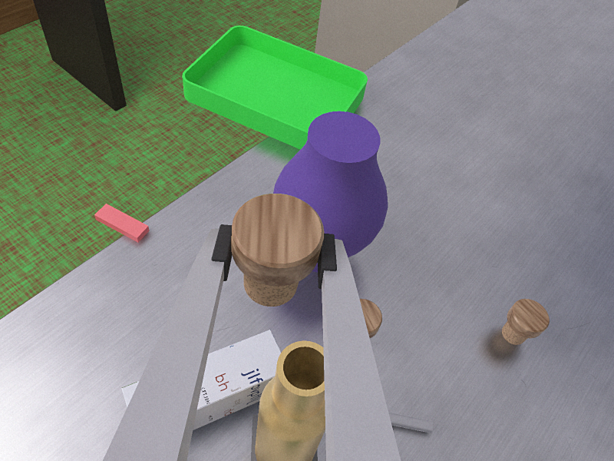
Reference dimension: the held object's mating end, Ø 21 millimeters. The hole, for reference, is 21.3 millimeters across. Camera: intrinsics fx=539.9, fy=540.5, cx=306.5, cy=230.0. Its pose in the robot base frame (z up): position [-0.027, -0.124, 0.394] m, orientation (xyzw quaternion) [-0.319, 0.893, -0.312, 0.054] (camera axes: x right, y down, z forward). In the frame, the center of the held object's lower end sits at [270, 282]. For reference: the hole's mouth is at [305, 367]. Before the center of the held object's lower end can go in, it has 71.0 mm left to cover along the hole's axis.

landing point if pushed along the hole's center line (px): [263, 360]
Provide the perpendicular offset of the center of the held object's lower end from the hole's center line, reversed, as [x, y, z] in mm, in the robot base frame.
[-17.7, -10.0, 0.0]
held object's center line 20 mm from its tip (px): [275, 252]
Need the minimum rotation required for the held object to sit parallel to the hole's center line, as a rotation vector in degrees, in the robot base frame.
[-1, 1, 0]
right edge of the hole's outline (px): [327, 371]
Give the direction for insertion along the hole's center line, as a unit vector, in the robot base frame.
[0.00, 0.00, -1.00]
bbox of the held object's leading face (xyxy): [243, 260, 297, 306]
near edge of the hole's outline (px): [302, 389]
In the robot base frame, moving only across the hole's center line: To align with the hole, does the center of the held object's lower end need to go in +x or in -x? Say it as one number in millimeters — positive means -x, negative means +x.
18
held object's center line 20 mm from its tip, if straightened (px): [273, 252]
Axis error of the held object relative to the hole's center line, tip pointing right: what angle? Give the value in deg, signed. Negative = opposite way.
-1.4
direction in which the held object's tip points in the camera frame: [-0.13, 0.59, 0.80]
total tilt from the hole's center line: 1.4°
